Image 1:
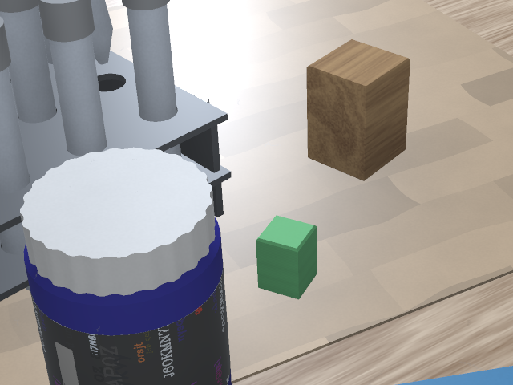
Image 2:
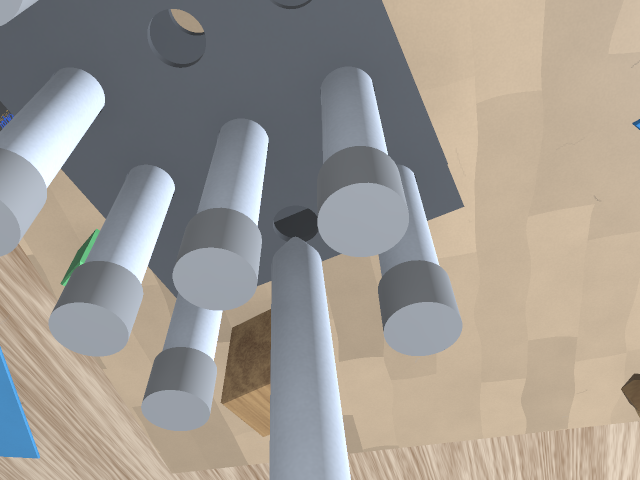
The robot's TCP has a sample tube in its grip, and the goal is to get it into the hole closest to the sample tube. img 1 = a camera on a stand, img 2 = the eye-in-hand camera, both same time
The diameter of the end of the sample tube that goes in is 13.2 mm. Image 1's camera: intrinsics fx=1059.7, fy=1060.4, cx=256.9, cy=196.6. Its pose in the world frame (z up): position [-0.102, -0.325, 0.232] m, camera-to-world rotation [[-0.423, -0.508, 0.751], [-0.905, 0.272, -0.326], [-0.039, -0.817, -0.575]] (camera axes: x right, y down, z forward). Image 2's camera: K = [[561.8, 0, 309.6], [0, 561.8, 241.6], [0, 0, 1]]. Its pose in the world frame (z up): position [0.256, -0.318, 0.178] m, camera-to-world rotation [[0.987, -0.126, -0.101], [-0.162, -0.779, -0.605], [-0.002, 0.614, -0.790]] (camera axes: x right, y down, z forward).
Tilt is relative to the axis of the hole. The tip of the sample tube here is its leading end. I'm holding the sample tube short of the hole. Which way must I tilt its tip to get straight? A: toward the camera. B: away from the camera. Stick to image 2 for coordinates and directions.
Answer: A
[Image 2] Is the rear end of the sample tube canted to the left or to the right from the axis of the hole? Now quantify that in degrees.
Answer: right, 3°
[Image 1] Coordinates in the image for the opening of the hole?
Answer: [107, 82]
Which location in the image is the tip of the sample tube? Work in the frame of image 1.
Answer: [103, 62]
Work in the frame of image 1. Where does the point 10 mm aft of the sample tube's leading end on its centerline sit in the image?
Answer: [96, 37]
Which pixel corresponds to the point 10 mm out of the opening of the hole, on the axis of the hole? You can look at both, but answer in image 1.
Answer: [103, 58]
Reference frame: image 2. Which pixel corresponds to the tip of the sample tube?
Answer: [295, 241]
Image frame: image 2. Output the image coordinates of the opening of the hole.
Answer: [296, 224]
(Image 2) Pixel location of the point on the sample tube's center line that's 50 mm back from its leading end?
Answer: [302, 362]
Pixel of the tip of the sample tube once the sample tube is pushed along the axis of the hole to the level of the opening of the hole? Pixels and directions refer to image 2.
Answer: [296, 224]
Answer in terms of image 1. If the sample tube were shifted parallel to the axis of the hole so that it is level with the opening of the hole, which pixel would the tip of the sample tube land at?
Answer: [106, 82]
